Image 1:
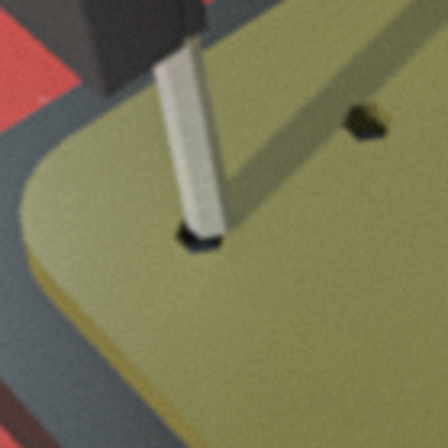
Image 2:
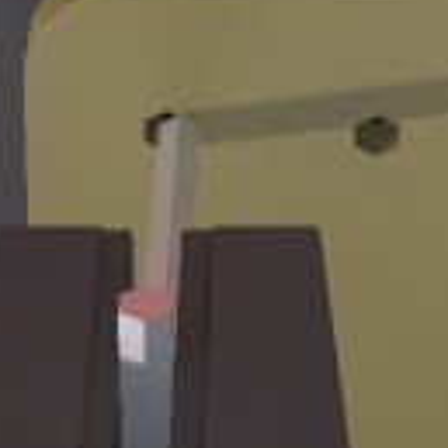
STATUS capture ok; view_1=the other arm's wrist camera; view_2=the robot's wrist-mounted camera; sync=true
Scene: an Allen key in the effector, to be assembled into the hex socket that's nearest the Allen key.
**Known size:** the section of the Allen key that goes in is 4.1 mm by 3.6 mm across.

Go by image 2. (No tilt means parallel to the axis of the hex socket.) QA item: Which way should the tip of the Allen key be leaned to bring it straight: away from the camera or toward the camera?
The tip should be leaned 7° toward the camera.

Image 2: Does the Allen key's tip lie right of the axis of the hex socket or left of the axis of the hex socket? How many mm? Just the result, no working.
1.2 mm right

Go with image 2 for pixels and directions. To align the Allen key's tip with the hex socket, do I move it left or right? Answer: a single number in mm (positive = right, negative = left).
-1.2

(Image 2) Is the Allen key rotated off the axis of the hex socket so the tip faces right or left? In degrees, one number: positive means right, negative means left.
1

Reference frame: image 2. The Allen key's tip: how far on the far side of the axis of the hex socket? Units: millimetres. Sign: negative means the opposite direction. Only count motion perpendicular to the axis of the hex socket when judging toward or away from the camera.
-0.2

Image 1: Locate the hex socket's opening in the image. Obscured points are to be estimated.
[201, 233]

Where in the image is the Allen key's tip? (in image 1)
[210, 222]

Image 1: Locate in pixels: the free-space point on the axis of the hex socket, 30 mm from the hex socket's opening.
[182, 11]

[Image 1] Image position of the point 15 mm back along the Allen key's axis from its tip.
[187, 104]

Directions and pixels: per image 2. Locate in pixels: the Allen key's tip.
[179, 133]

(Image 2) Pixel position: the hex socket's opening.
[166, 131]

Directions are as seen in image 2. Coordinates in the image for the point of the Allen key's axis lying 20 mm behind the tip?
[169, 265]

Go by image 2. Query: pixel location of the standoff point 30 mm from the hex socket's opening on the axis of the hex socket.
[150, 377]

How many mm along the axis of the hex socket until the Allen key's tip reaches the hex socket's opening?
0.4 mm

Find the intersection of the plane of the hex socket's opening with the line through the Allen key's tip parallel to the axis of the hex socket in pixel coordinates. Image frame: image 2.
[179, 130]

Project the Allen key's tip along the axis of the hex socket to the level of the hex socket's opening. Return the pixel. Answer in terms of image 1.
[211, 224]

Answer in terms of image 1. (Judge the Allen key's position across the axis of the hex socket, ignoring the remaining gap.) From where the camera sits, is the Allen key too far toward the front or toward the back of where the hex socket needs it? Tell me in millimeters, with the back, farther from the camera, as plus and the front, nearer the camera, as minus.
+0.8 mm

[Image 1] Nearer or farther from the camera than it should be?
farther

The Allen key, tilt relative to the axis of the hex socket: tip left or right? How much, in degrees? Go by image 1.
4° right

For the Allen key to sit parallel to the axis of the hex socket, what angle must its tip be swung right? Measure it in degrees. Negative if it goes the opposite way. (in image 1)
-4
